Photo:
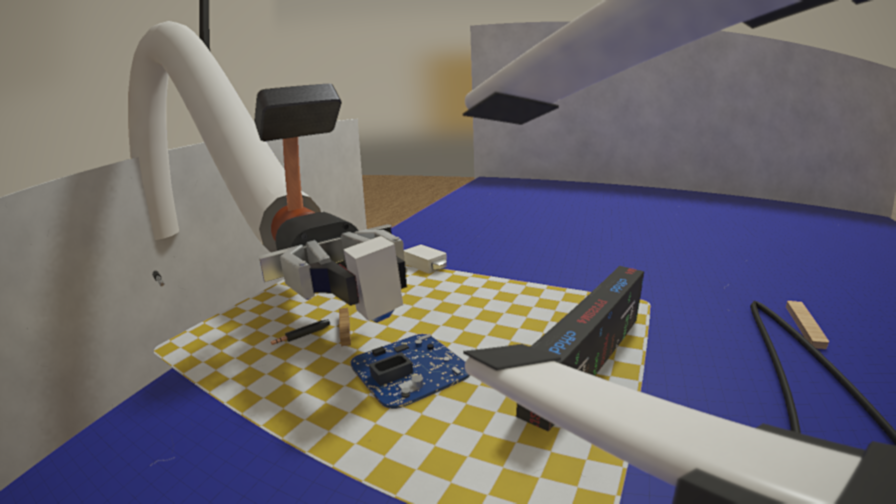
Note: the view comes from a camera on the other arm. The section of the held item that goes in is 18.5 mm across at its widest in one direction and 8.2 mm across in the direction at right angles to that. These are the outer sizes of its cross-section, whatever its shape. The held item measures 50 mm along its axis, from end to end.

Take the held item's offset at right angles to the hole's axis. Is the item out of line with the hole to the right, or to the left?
left

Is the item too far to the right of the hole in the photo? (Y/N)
N

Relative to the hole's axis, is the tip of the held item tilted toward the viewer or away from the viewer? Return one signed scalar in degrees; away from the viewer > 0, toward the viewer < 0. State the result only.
6

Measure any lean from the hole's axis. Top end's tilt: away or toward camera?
toward

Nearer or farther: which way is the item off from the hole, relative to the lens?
Farther

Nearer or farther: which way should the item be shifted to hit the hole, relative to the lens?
Nearer

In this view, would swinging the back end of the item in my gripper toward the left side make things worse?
Yes

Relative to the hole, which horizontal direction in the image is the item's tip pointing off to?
Right

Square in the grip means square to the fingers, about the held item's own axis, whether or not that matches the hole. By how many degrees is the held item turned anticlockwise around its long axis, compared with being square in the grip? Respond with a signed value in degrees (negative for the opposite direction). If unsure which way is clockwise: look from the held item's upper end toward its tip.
0

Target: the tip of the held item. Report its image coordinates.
(381, 318)

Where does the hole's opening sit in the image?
(390, 363)

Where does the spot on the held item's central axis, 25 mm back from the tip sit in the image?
(375, 284)

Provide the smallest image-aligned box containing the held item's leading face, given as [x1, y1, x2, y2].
[372, 313, 391, 323]

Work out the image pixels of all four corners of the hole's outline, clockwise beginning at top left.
(372, 364), (400, 354), (408, 361), (379, 372)

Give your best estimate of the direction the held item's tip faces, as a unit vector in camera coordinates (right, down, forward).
[0.07, 0.90, 0.44]

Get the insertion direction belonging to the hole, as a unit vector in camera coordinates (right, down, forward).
[0.03, 0.94, 0.34]

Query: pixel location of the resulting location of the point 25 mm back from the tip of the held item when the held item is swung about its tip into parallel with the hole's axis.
(377, 282)

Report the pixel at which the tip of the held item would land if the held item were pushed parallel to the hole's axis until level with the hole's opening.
(387, 359)
